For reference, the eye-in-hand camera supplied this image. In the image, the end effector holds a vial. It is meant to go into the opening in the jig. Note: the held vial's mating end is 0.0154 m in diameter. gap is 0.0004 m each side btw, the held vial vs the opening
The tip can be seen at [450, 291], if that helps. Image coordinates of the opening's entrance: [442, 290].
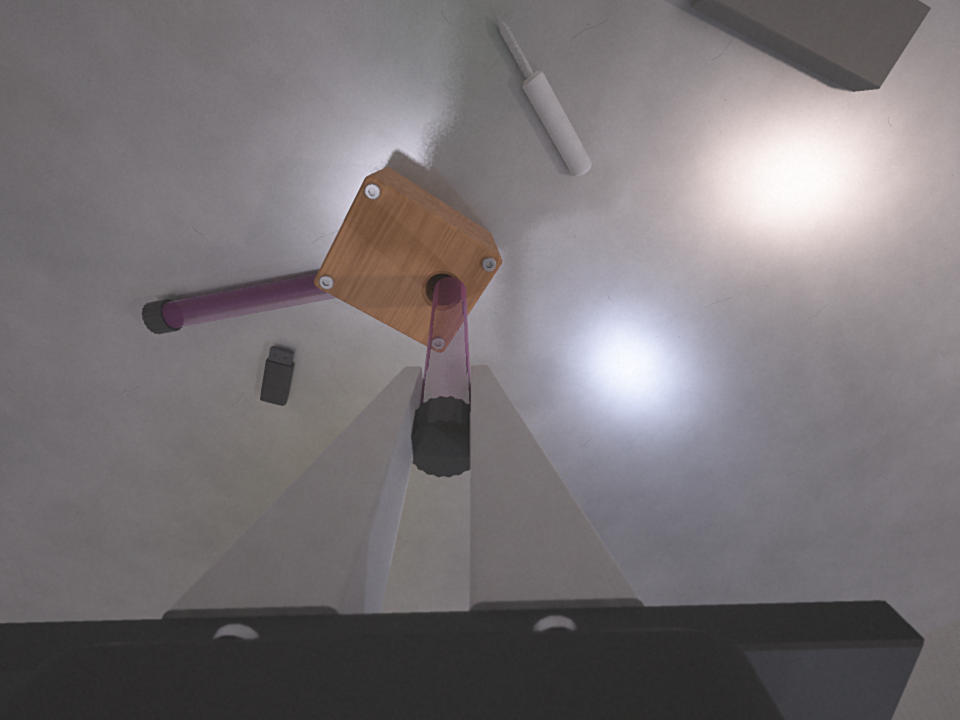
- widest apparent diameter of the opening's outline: 34 px
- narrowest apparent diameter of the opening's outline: 32 px
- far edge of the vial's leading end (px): [449, 304]
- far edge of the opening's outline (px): [441, 306]
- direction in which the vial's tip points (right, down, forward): [-0.04, -0.49, 0.87]
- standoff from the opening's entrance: 2 mm
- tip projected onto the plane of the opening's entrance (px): [450, 290]
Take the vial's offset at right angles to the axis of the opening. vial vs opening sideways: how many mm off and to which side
4 mm, right
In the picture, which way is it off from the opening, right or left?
right
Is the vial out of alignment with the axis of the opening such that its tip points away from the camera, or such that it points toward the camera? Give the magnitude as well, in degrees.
toward, 3°
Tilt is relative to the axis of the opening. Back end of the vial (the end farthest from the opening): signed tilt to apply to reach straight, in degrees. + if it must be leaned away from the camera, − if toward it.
-3°
